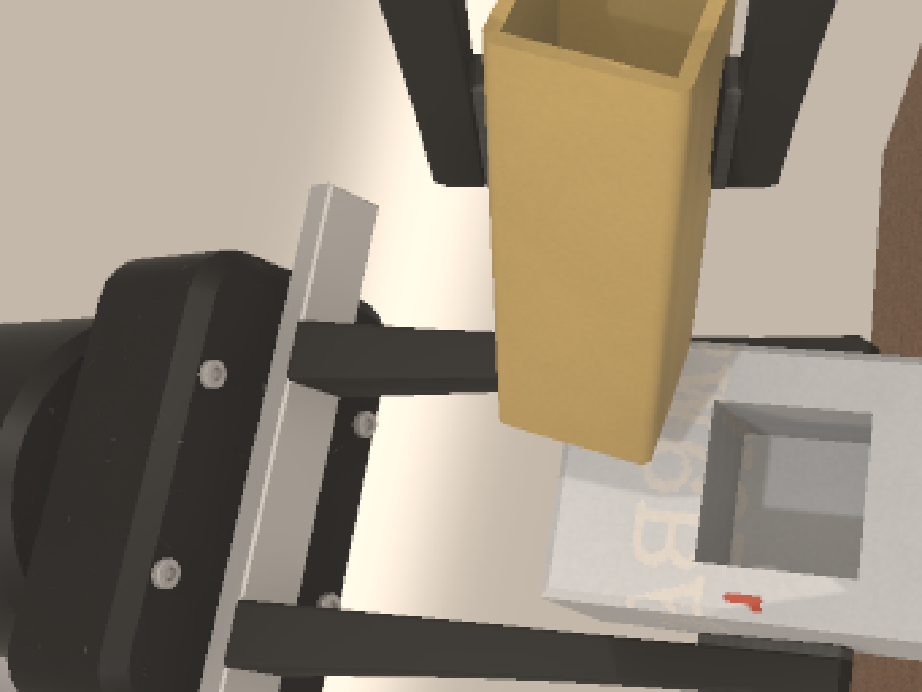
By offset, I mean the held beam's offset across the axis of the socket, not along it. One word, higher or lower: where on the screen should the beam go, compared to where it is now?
lower
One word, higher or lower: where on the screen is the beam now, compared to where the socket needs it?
higher
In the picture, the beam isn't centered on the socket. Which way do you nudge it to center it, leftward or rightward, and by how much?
Rightward, 22.4 mm
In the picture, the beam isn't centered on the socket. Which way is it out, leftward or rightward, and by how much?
Leftward, 22.4 mm
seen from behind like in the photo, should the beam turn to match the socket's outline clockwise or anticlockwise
anticlockwise
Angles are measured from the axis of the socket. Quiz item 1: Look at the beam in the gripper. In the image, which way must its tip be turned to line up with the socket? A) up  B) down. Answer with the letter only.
A
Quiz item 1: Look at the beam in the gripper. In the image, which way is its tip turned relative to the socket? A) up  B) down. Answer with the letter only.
B
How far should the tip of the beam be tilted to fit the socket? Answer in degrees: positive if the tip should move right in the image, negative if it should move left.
+16.7°
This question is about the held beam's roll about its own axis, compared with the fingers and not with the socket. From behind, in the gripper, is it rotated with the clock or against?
with
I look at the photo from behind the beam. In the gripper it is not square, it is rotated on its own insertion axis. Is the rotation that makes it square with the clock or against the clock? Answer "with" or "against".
against
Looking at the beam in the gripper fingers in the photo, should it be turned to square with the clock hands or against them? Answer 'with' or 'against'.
against
